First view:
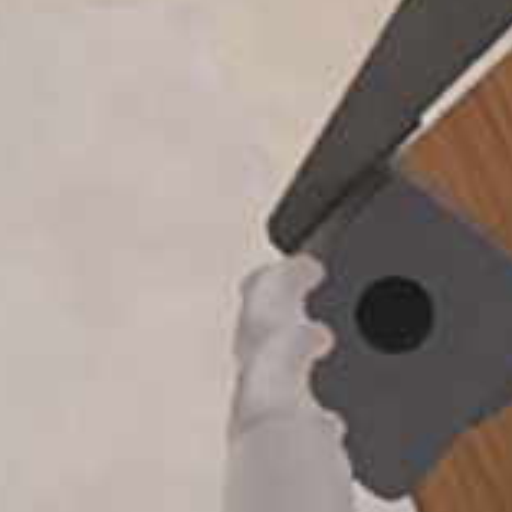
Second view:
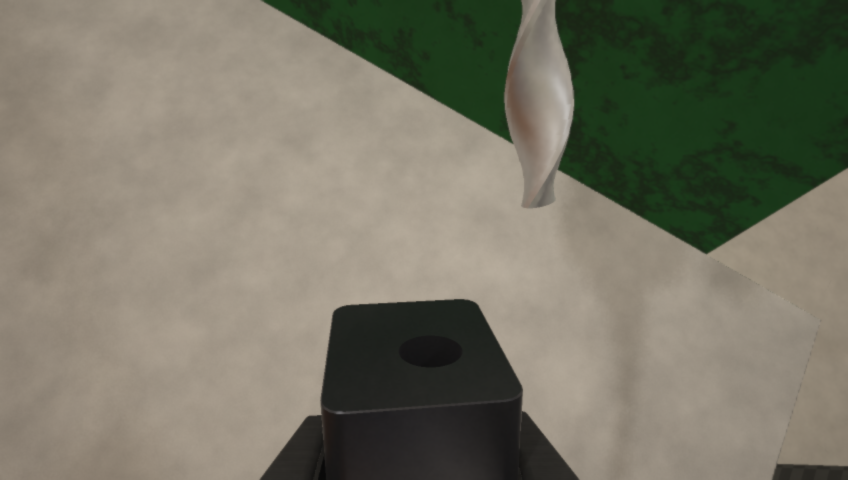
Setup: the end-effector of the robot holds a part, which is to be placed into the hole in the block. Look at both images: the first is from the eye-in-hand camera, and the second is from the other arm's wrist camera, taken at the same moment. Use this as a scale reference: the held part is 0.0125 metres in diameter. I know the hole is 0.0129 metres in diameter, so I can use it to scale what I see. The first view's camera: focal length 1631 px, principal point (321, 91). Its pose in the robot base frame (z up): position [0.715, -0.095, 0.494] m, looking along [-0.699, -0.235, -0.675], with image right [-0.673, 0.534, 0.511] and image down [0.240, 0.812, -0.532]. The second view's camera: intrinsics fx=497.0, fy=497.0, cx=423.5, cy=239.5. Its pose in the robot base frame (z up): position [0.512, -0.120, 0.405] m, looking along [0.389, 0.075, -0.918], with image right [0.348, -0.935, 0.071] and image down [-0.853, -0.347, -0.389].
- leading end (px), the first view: (281, 280)
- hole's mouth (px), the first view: (394, 315)
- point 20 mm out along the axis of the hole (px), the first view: (403, 345)
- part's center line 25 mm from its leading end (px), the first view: (283, 332)
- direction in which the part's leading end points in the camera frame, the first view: [-0.03, -0.15, 0.99]
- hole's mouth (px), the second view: (430, 350)
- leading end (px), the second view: (538, 202)
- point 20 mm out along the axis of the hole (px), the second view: (430, 256)
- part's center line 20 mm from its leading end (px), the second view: (538, 94)
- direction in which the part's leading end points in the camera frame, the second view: [0.06, 0.97, 0.25]
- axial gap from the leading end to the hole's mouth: 29.4 mm
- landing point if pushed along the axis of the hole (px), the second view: (530, 339)
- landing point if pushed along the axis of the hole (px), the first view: (282, 242)
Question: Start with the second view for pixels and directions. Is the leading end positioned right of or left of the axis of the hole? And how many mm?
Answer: right, 20.4 mm
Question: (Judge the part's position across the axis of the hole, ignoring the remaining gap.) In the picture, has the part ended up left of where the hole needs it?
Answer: No
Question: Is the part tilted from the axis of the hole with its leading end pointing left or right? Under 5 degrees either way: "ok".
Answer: ok
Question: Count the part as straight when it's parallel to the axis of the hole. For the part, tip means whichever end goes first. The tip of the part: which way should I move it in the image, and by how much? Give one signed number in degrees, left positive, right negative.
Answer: 3°
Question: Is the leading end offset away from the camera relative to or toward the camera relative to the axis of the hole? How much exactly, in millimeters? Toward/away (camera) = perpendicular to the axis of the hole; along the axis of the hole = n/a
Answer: away, 7.2 mm
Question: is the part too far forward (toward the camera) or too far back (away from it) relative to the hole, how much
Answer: too far back, 7.2 mm
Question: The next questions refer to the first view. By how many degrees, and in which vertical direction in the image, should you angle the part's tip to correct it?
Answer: 3° down
